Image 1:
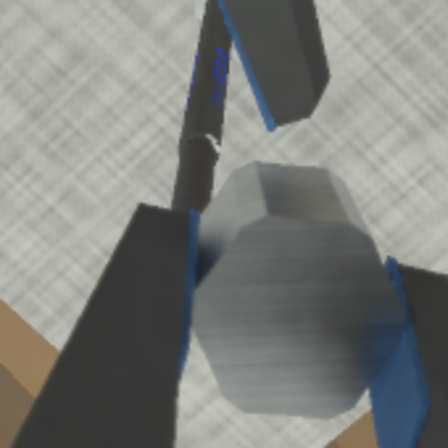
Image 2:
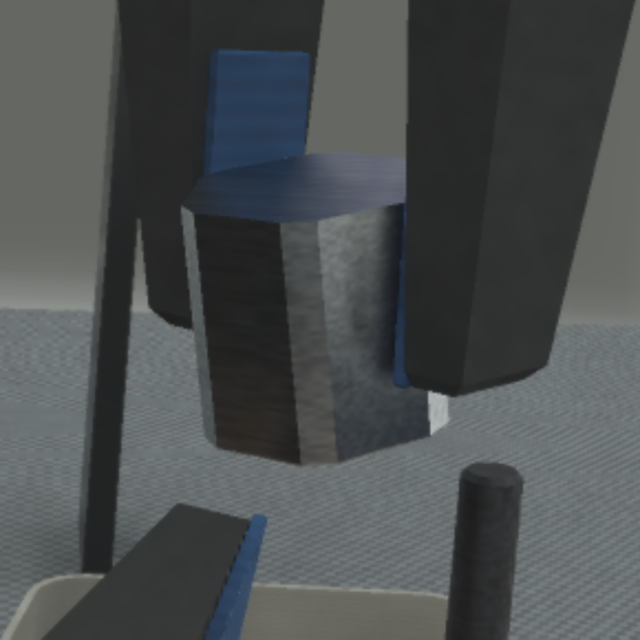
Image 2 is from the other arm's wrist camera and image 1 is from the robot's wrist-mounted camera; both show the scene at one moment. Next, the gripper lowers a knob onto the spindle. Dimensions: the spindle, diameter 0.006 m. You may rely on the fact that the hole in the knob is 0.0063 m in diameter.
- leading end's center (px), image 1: [280, 247]
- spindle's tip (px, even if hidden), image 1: [179, 280]
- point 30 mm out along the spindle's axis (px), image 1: [156, 438]
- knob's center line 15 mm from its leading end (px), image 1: [292, 294]
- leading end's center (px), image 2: [331, 412]
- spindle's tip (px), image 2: [492, 469]
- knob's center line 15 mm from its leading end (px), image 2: [318, 255]
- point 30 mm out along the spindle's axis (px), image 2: [522, 151]
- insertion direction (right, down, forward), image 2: [-0.10, 0.99, 0.08]
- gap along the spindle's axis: 4.8 mm
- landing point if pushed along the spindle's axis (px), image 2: [327, 463]
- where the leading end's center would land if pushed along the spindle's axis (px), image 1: [279, 228]

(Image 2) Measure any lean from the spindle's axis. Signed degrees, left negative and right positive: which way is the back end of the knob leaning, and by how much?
-9°

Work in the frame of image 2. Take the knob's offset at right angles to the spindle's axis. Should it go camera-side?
No.

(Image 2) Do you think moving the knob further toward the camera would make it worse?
Yes

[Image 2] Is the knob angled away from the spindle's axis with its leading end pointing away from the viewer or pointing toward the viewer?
away

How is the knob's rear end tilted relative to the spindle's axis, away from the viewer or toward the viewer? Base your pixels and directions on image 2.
toward

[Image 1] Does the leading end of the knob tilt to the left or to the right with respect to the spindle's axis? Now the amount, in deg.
4 deg left

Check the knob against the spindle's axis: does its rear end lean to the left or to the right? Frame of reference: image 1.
right

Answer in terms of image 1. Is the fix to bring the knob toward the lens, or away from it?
Away from the lens, 8.7 mm.

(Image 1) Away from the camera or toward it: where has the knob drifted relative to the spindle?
Toward it
